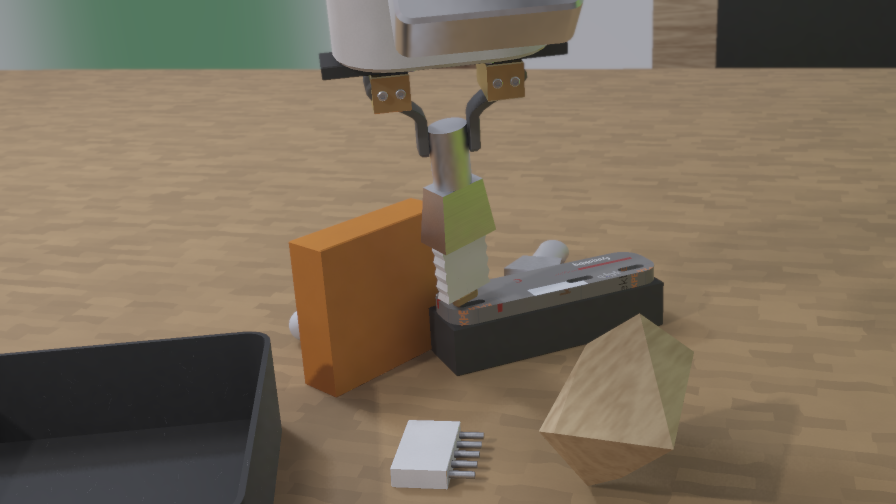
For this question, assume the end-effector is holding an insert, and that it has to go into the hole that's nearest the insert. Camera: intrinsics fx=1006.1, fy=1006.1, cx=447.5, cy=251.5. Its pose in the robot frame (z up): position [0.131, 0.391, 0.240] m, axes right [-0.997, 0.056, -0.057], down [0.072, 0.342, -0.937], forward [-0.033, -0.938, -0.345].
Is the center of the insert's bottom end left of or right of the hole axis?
Left
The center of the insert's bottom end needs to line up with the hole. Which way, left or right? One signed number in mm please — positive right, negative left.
3
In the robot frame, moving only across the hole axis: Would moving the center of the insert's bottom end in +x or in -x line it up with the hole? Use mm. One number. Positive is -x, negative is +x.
3
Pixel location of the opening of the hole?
[470, 303]
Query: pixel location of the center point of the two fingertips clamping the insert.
[448, 151]
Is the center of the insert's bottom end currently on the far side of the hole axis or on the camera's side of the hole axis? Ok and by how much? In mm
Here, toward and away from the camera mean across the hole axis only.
0 mm
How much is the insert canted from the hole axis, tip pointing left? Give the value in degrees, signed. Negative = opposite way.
-2
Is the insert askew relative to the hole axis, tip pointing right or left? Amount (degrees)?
Right, 2°
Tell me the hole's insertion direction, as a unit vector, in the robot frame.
[0.00, 0.00, -1.00]
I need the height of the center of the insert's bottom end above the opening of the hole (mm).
2 mm
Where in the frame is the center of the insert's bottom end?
[465, 299]
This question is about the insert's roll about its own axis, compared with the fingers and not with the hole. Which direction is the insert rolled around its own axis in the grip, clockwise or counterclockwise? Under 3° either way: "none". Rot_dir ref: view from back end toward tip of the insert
Counterclockwise
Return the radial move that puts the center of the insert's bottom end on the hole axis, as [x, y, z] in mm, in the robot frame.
[-2.6, -0.2, 0.0]
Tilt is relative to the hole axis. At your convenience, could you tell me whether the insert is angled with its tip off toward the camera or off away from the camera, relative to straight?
Away
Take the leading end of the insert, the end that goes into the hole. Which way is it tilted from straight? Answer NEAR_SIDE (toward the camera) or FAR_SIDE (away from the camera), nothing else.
FAR_SIDE
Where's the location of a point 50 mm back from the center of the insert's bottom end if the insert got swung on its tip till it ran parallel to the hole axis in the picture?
[460, 207]
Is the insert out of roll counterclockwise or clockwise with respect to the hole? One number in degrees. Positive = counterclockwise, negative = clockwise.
16
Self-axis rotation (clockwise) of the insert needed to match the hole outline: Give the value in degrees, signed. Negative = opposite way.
16
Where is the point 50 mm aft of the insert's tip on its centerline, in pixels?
[456, 214]
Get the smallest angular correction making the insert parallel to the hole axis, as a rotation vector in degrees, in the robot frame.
[10, -3, 0]
